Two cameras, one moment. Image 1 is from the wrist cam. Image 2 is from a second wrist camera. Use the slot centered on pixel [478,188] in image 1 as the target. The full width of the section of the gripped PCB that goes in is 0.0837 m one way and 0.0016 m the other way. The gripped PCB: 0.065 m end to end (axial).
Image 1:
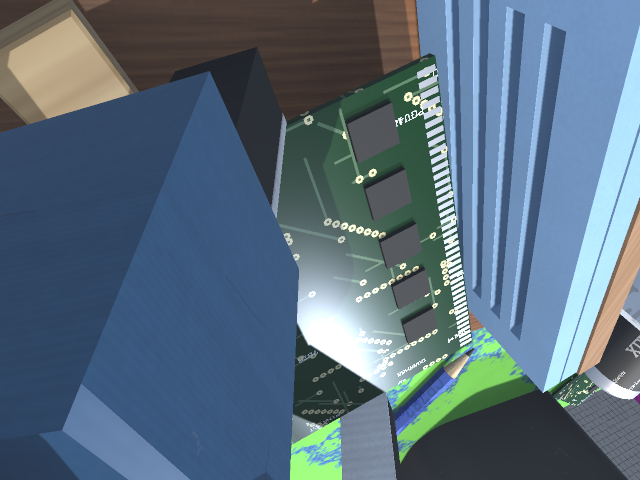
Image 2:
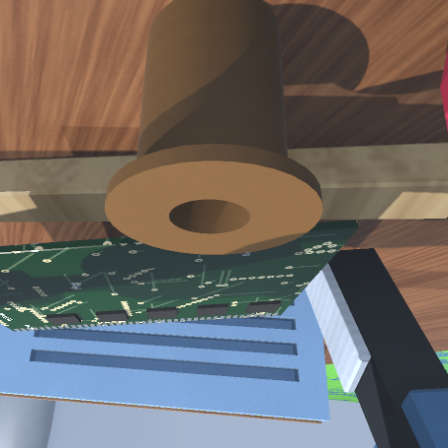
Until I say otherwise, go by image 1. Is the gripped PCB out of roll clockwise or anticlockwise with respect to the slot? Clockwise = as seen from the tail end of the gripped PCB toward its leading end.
anticlockwise
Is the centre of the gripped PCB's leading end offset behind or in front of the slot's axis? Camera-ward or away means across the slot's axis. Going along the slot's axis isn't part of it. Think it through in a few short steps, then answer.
Image 1: leading end at (456, 232), slot at (478, 188)
Image 2: leading end at (144, 321), slot at (162, 315)
Let g be the gap along the axis, d the offset away from image 1's camera, and s the offset downward in image 1
s ≈ 6.4 mm
In image 1 it looks 8.6 mm out along the axis: 0.9 g + 0.44 d - 0.01 s = 8.6
In image 2 it looks -5.9 mm across the axis (right is positive): -0.65 d - 0.76 s = -5.9
Solving: g = 8.8 mm, d = 1.6 mm
Answer: behind
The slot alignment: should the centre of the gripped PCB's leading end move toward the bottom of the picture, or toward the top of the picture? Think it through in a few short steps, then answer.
Leading end at (456, 232), slot at (478, 188)
Gap along the axis ≈ 8.9 mm
Pushed straight in, it lands at (489, 214)
Its miss has a component of 28.2 px toward the bottom of the picture
Scale that way ≈ 4.43 px/mm
Offset = 28.2 / 4.43 = 6.4 mm
Answer: up
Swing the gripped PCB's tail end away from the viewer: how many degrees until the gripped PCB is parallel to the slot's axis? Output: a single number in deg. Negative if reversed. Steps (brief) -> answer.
Leading end at (456, 232)
30 mm back along its center line: (340, 294)
If it were straight, that would be at (341, 295)
The difference has a component of 0.2 px away from the viewer
At about 0.56 px/mm, that's 0.2 / 0.56 = 0.4 mm
Its tail end leans asin(0.4 / 30) = 1° that way, so its leading end points toward the viewer
Answer: -1
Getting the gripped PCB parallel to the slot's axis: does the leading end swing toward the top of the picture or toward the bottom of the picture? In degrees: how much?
up, 1°
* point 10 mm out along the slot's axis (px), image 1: (441, 208)
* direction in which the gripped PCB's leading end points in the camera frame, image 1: [0.88, -0.45, 0.12]
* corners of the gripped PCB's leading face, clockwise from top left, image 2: (20, 326), (273, 310), (274, 315), (20, 331)
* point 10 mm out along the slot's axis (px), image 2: (161, 308)
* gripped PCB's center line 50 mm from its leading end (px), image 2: (127, 267)
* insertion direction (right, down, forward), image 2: [0.09, 0.40, 0.91]
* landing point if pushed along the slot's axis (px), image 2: (146, 326)
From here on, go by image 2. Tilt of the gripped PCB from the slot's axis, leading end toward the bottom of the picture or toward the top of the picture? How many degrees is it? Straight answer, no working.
down, 1°
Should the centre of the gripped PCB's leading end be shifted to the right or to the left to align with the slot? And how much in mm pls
right, 5.5 mm
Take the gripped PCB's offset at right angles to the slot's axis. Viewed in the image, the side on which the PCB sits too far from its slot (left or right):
Left
